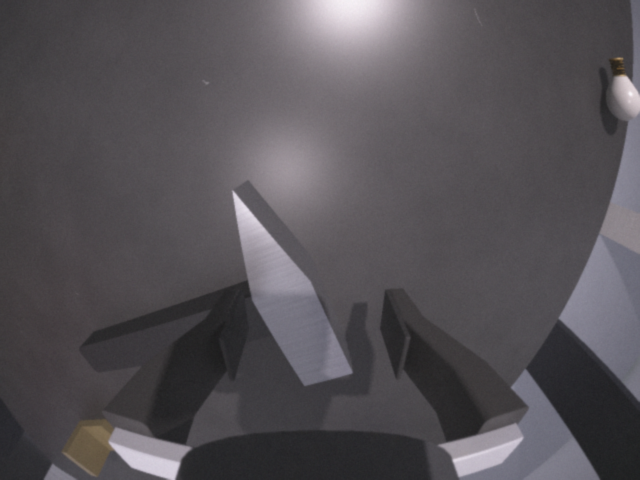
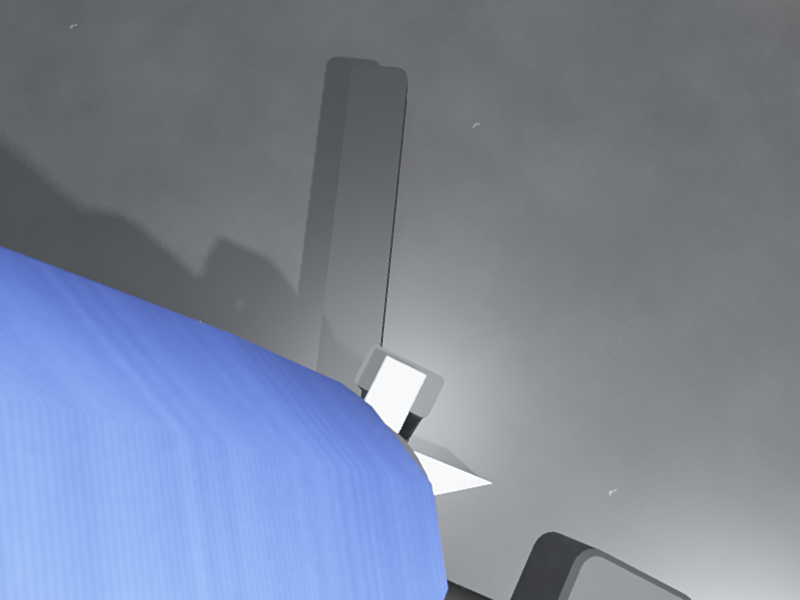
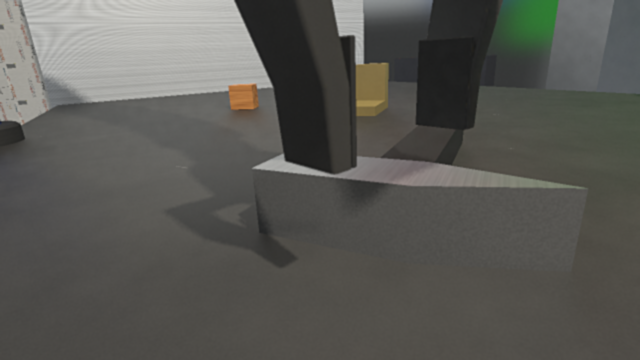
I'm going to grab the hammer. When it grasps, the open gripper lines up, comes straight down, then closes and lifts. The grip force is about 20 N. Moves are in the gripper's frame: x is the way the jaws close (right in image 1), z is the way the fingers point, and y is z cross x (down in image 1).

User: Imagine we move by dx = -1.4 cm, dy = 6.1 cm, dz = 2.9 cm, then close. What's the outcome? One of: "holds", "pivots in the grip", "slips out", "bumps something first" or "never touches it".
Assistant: bumps something first
